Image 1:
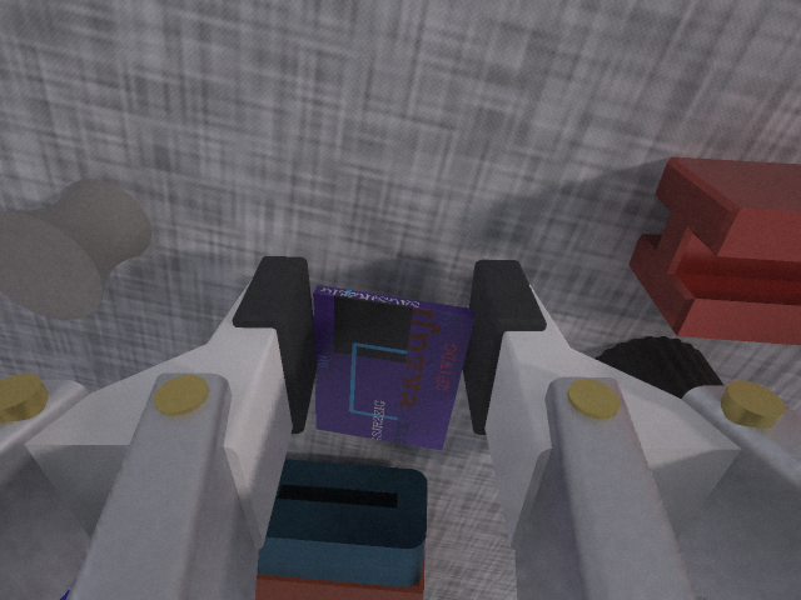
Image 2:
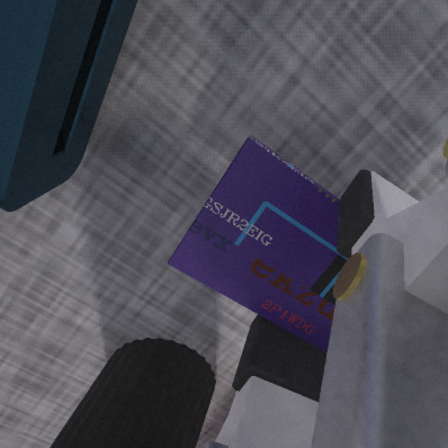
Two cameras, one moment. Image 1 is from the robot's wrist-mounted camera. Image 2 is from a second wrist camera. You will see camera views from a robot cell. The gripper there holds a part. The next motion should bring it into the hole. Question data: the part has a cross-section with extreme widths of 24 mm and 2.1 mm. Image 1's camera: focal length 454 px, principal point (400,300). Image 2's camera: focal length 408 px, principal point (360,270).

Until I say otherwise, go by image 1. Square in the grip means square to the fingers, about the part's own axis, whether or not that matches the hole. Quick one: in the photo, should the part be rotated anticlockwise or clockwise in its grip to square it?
It should be rotated anticlockwise in its grip.

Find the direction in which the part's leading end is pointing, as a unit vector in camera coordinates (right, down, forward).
[-0.10, 0.80, 0.59]

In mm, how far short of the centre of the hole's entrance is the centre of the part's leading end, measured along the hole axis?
19.0 mm

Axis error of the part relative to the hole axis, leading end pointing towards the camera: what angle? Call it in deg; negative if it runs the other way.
-2

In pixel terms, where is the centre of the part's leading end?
(379,436)

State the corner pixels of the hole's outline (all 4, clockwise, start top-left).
(281,483), (397,492), (396,506), (277,497)

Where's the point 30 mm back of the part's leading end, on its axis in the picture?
(393,310)

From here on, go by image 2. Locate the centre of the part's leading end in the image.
(206,202)

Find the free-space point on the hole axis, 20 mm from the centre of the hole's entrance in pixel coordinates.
(237,157)

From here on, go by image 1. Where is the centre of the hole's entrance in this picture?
(337,494)

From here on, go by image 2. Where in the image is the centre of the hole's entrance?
(87,68)

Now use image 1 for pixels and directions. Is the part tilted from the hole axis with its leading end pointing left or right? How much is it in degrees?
left, 4°

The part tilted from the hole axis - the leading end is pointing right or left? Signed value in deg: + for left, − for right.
4

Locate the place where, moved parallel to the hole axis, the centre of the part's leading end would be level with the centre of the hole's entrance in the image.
(379,493)

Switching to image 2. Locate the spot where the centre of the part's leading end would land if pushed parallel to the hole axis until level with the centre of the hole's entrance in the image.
(71,128)

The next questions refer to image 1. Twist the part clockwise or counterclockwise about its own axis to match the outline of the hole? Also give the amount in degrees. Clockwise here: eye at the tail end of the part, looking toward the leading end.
counterclockwise, 3°

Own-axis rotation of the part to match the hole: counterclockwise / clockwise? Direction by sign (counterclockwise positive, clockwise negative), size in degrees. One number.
3

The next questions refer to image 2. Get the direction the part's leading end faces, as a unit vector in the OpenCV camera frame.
[-0.78, -0.52, -0.34]

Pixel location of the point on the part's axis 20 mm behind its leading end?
(316,271)

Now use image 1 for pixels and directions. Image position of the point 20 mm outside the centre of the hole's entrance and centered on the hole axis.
(331,433)

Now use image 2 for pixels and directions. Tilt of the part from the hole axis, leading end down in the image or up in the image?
up

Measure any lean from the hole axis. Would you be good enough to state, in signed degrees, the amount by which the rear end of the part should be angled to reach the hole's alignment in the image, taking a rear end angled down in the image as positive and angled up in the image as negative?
-4°

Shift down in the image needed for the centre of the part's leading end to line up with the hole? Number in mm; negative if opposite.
-7.8

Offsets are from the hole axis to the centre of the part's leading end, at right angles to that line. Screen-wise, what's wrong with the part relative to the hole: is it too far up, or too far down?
It's too far down on the screen.
